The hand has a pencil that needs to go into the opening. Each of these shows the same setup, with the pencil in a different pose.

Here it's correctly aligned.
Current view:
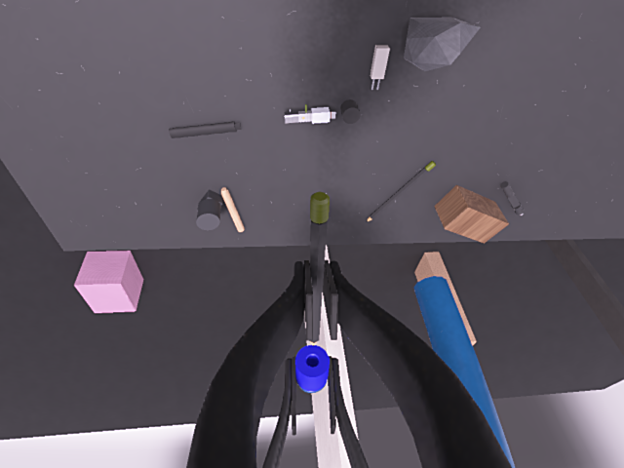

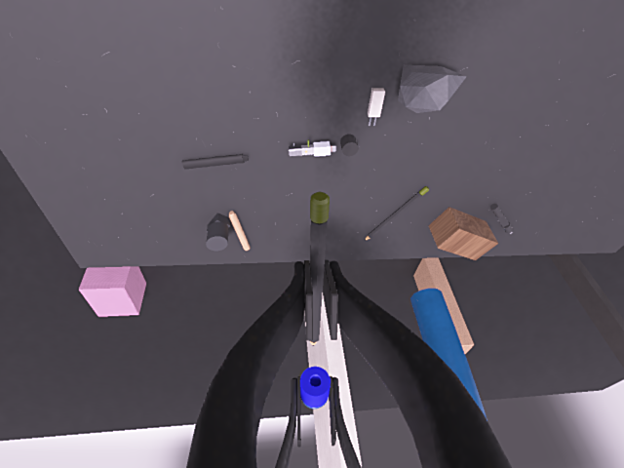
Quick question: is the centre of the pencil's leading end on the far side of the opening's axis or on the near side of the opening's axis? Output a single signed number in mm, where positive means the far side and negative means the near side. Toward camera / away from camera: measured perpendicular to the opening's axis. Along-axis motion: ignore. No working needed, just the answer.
-3.2
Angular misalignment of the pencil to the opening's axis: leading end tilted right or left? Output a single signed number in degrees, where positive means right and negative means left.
0
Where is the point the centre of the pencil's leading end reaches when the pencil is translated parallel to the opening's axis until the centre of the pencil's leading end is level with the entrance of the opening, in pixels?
(311, 385)

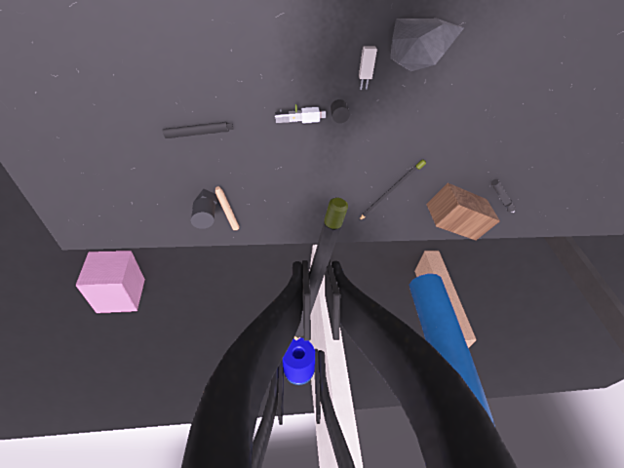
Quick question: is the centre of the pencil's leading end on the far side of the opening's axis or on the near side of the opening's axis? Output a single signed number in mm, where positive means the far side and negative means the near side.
-3.4
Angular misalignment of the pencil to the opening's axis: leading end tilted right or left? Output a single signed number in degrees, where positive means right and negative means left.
-9
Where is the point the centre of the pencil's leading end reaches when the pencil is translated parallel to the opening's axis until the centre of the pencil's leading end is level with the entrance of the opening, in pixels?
(296, 358)
